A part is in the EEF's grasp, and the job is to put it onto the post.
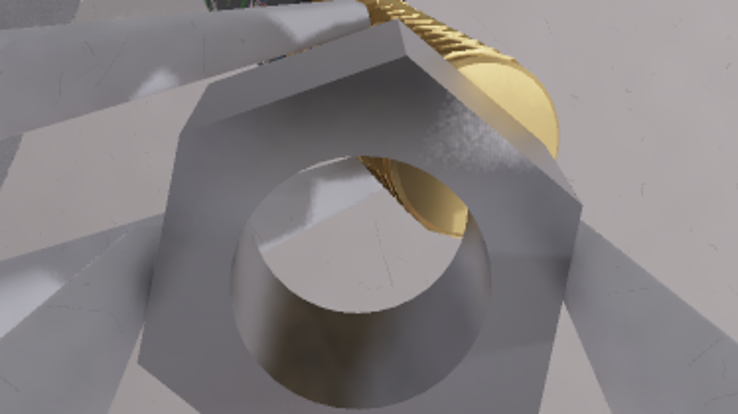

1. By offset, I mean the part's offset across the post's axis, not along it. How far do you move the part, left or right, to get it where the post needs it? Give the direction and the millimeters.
17.5 mm right
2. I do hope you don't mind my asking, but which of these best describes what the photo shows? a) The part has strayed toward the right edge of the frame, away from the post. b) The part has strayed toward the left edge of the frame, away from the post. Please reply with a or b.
b
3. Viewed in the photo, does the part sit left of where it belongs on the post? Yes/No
Yes
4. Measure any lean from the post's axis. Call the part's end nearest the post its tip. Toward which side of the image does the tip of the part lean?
Right
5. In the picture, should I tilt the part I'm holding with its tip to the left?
Yes
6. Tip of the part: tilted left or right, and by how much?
Right by 17°
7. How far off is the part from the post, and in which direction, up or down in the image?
2.9 mm down
